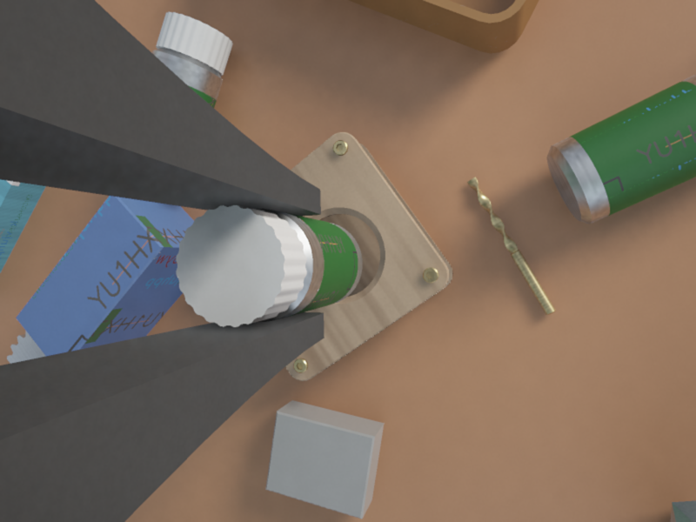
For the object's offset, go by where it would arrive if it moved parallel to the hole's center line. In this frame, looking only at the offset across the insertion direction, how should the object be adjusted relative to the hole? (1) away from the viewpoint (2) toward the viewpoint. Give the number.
2
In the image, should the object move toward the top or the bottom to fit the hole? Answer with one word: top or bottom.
top
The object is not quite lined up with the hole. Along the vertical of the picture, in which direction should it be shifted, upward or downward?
Upward
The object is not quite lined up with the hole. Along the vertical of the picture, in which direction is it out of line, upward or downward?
Downward
